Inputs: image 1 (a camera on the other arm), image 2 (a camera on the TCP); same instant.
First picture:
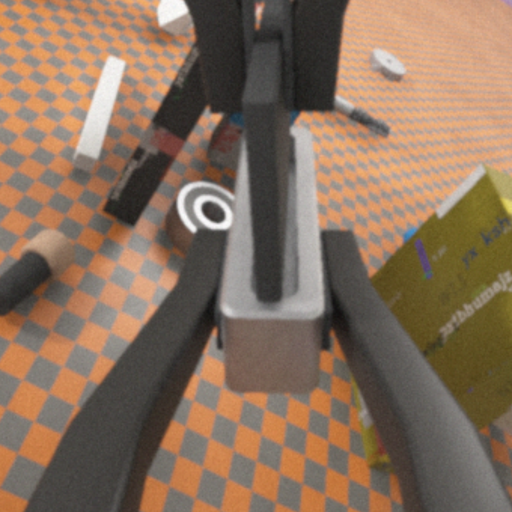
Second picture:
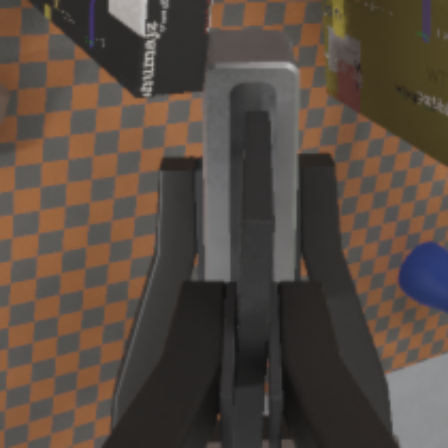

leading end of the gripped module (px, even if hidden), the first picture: (276, 209)
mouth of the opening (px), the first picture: (276, 200)
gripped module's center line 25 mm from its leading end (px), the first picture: (273, 135)
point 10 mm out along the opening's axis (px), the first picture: (277, 172)
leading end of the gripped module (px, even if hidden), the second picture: (252, 224)
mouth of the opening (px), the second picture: (252, 208)
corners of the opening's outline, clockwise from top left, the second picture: (229, 82), (277, 82), (273, 321), (230, 322)
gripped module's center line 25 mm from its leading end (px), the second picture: (251, 280)
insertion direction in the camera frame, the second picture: [-0.04, -0.33, 0.94]
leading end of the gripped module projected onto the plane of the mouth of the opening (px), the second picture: (252, 223)
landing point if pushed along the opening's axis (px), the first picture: (276, 210)

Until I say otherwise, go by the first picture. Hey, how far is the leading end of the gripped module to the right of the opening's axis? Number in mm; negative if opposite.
-0.1

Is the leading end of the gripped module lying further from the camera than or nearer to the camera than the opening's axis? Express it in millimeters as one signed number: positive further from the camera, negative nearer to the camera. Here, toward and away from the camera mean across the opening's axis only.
-4.4

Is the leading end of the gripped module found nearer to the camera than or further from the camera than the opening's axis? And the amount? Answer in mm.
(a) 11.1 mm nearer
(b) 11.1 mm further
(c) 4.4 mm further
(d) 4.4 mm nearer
d

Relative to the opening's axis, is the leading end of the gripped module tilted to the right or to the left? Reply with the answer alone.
right

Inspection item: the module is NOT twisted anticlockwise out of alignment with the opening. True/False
True

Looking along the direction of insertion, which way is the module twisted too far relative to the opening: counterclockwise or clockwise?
clockwise

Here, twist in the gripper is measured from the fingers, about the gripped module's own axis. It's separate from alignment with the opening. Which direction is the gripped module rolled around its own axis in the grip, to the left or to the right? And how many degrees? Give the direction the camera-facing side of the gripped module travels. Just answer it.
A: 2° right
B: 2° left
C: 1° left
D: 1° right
B
